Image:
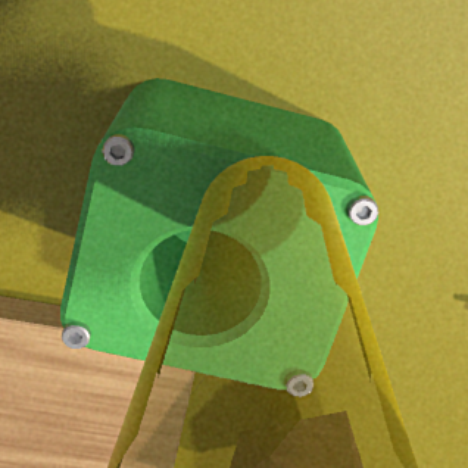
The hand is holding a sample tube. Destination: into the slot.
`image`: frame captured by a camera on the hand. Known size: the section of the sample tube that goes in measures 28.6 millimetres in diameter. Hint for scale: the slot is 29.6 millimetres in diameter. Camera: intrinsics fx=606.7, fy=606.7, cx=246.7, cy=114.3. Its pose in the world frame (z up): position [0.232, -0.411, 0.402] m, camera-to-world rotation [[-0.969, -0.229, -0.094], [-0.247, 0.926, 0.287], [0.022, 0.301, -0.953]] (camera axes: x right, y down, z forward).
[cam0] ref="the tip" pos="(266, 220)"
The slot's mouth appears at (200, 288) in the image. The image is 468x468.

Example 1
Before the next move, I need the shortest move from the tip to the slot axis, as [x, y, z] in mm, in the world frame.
[8.9, 26.5, 0.0]
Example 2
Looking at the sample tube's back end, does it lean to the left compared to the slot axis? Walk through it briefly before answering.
Tip at (266, 220)
50 mm back along its center line: (264, 351)
If it were straight, that would be at (286, 396)
The difference has a component of 22.5 px to the left
At about 7.59 px/mm, that's 22.5 / 7.59 = 3.0 mm
Its back end leans asin(3.0 / 50) = 3° that way, so its tip points to the right
Answer: yes
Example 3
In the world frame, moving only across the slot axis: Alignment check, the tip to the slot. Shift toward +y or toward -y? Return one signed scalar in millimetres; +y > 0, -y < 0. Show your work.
Move to the right ≈ -14.8 mm, along [-0.97, -0.23, 0.00]
Move further from the camera ≈ 23.7 mm, along [-0.23, 0.97, 0.00]
y: -14.8 × -0.23 + 23.7 × 0.97 = 26.4 mm
Answer: 26.4
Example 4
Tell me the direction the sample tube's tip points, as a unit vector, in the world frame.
[-0.09, 0.12, -0.99]
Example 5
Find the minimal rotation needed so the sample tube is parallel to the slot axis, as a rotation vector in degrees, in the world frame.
[-7, -5, 0]
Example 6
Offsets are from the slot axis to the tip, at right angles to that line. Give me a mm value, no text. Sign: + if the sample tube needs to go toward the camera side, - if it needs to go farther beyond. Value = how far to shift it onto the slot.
-23.7
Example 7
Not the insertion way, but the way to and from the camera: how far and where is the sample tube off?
23.7 mm too close to the camera
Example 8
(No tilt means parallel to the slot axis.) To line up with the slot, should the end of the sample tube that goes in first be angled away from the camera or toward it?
toward
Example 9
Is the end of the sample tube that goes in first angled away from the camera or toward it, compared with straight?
away
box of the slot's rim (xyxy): [138, 234, 261, 340]
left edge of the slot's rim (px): (138, 288)
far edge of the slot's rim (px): (200, 340)
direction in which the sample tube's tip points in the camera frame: [0.04, -0.17, 0.99]
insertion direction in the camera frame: [-0.02, -0.30, 0.95]
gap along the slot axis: 10.7 mm
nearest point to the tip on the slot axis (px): (197, 316)
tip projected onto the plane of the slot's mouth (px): (264, 198)
